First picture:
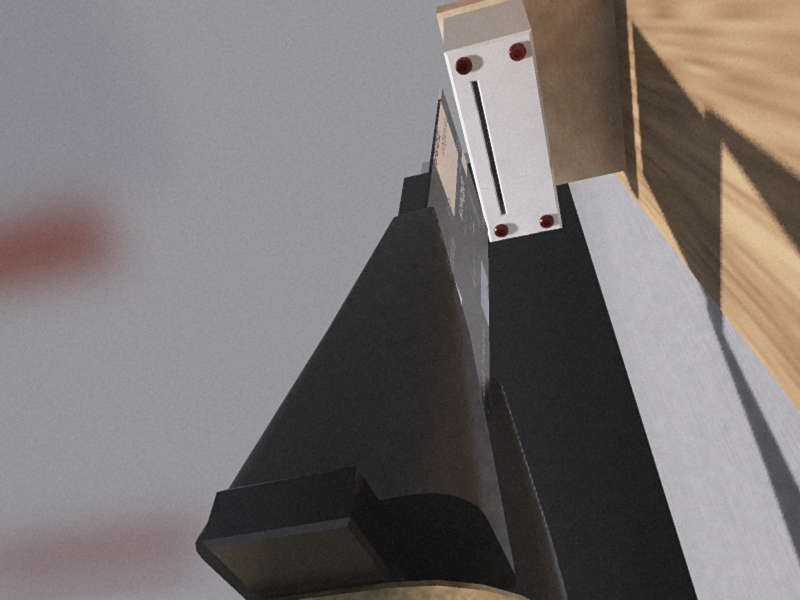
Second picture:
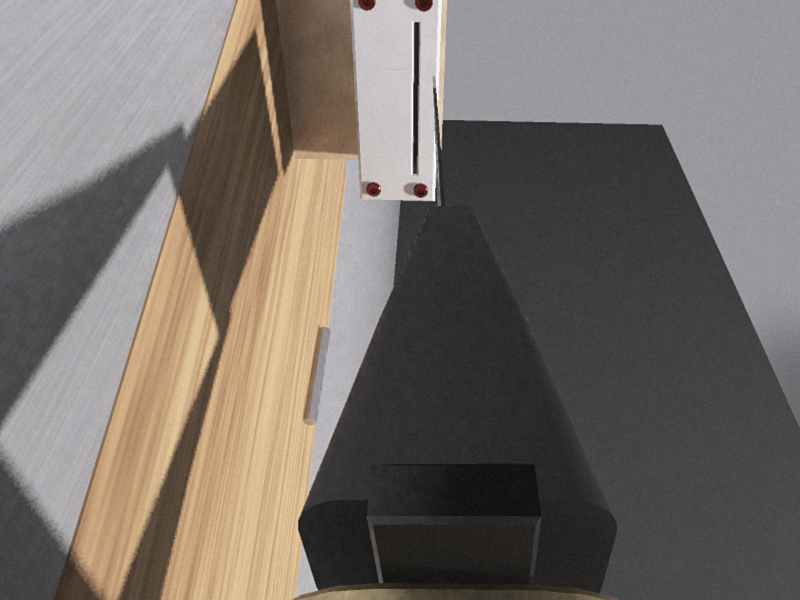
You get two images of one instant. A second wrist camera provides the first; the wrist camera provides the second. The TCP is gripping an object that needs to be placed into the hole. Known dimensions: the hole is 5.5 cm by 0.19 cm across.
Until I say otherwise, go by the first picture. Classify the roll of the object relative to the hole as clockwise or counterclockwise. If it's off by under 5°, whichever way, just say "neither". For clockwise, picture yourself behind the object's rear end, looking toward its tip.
neither
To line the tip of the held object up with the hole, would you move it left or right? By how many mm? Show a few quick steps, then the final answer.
Tip at x=465, y=163, hole at x=490, y=153
Gap along the axis ≈ 19.4 mm
Pushed straight in, it lands at x=464, y=136
Its miss has a component of 24.8 px left
Scale that way ≈ 2.8 px/mm
Offset = 24.8 / 2.8 = 8.9 mm
Answer: Right, 8.9 mm
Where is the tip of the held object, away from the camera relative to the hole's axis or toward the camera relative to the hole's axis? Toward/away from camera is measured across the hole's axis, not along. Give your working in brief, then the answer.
The first picture: tip at x=465, y=163, hole at x=490, y=153
The second picture: tip at x=437, y=154, hole at x=415, y=104
Let g be the gap along the axis, d the offset away from the first picture's camera, and s the offset to the right in the first picture
s ≈ -8.9 mm
In the first picture it looks 2.2 mm out along the axis: 0.47 g + 0.88 d + 0.03 s = 2.2
In the second picture it looks 15.3 mm out along the axis: 0.4 g - 0.91 d - 0.06 s = 15.3
Solving: g = 19.5 mm, d = -7.6 mm
Answer: Toward
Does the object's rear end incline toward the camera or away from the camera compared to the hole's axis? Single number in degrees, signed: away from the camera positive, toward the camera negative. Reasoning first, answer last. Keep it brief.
Tip at x=465, y=163
50 mm back along its center line: x=461, y=249
If it were straight, that would be at x=470, y=251
The difference has a component of 3.4 px toward the camera
At about 2.94 px/mm, that's 3.4 / 2.94 = 1.2 mm
Its rear end leans asin(1.2 / 50) = 1° that way, so its tip points away from the camera
Answer: -1
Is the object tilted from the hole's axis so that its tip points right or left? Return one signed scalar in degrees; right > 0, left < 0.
3
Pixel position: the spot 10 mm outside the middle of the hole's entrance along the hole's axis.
x=491, y=166
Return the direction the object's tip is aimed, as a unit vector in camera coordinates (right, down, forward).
[0.09, -0.63, 0.77]
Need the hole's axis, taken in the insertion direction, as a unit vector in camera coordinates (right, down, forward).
[0.04, -0.64, 0.77]
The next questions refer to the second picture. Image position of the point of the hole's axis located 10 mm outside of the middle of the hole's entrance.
x=414, y=117
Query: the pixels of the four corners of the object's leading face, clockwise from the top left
x=432, y=80, x=435, y=80, x=440, y=217, x=438, y=218
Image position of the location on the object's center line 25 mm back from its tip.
x=439, y=196
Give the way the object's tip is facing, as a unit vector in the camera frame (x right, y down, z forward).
[0.00, -0.66, 0.75]
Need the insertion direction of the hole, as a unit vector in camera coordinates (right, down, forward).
[0.04, -0.64, 0.77]
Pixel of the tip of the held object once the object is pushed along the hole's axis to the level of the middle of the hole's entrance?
x=437, y=128
